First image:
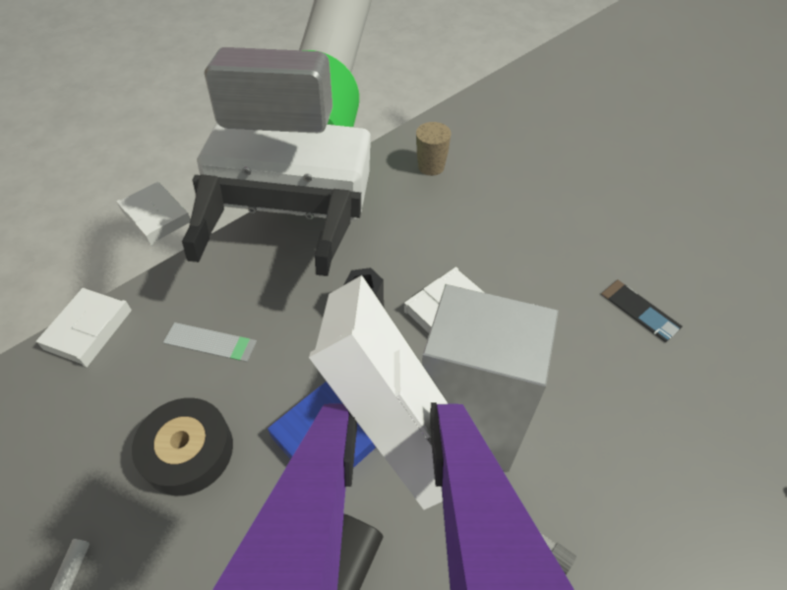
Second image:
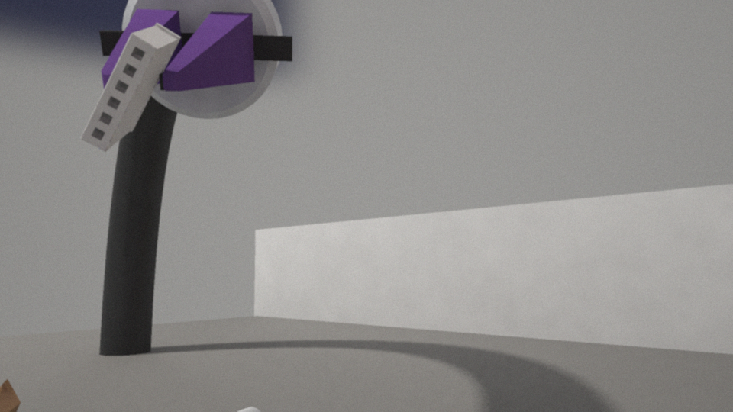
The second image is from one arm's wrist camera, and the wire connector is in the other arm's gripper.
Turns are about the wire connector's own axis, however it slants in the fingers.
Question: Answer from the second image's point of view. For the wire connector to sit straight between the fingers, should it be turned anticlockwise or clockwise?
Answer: Anticlockwise
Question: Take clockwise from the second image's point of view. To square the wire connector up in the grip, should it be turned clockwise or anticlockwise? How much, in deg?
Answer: Anticlockwise, 31°
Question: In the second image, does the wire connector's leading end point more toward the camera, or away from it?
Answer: Toward
